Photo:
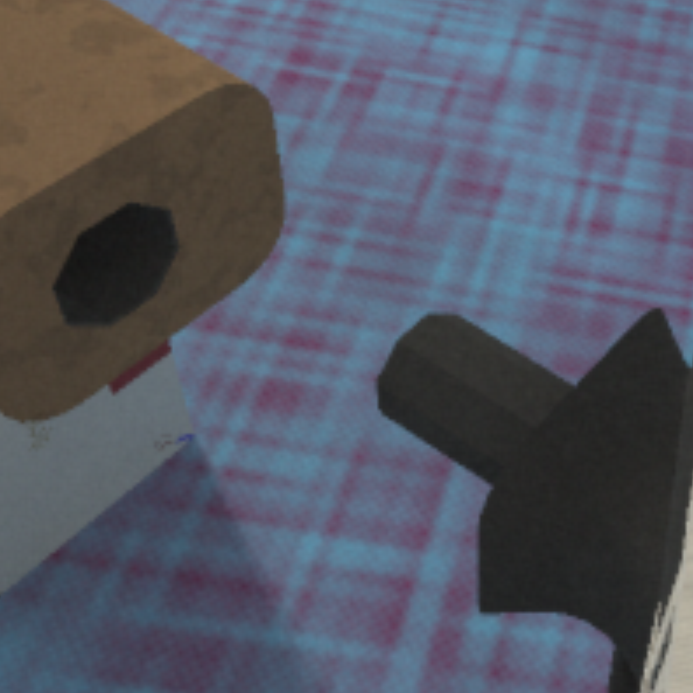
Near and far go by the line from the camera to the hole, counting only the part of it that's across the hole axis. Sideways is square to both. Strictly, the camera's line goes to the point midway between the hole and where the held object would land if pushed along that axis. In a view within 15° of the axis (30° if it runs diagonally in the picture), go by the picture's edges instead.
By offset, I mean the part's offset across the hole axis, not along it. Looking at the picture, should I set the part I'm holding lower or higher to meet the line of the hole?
lower
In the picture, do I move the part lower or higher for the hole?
Move it lower in the picture.
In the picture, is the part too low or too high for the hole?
It's too high in the picture.
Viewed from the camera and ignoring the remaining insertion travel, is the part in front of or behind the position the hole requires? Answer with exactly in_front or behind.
behind
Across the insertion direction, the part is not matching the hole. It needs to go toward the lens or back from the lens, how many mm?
Toward the lens, 9.9 mm.
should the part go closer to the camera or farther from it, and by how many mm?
closer to the camera, 9.9 mm
